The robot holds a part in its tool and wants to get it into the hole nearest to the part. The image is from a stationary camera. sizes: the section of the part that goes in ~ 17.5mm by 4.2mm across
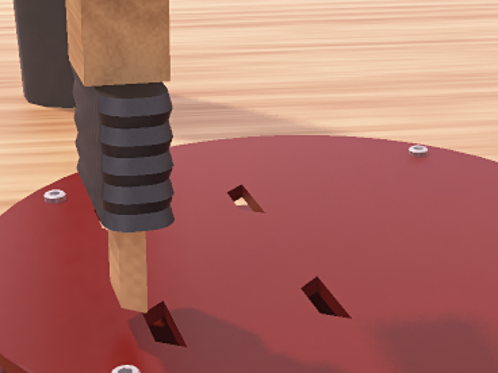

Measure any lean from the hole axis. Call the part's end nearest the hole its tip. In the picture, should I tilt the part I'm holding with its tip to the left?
No
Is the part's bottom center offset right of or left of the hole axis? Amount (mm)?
6.0 mm left
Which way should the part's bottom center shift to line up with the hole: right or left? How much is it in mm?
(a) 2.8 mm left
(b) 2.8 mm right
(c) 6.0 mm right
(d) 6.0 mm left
c
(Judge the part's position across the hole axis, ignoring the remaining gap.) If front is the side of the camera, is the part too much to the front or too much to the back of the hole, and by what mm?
Too much to the back, 1.1 mm.
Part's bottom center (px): (126, 294)
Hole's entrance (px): (161, 325)
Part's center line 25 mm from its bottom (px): (122, 166)
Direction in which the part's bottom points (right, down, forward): [-0.04, 0.91, 0.42]
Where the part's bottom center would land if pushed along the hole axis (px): (129, 324)
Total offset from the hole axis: 6.1 mm
